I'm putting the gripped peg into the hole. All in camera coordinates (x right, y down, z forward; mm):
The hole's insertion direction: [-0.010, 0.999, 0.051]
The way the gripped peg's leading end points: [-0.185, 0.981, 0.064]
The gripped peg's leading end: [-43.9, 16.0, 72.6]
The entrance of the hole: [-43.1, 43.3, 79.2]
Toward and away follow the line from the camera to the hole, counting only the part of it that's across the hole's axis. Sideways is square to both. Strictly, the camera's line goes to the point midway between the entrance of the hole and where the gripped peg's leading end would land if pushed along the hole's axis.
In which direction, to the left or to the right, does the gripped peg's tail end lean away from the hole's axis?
Right
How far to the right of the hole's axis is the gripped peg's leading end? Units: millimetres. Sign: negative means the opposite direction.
-3
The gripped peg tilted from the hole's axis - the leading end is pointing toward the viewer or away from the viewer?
Away
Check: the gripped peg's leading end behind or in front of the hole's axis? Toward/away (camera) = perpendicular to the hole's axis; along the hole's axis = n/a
In front
